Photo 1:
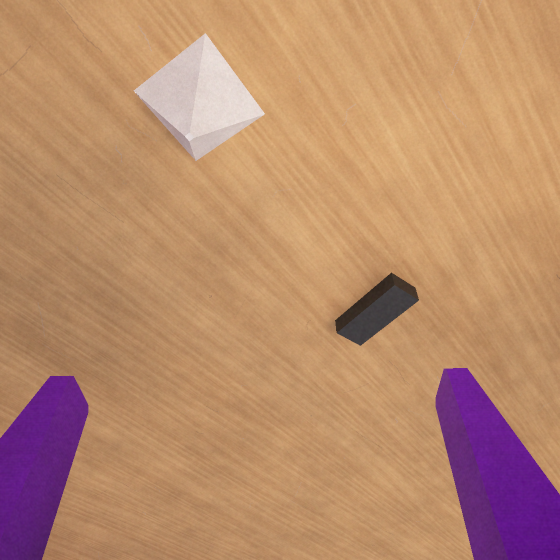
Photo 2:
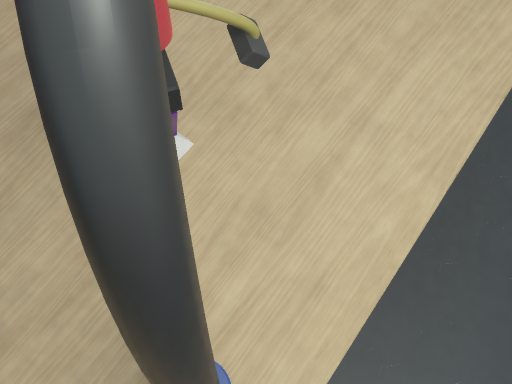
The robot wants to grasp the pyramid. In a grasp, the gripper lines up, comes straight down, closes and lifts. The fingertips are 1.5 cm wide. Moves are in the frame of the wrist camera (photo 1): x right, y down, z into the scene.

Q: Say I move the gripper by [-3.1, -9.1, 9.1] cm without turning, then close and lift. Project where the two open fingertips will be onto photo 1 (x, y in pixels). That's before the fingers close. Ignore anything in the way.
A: [93, 139] and [301, 132]

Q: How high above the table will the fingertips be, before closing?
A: 3.2 cm

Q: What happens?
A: It slips out of the fingers as they lift.
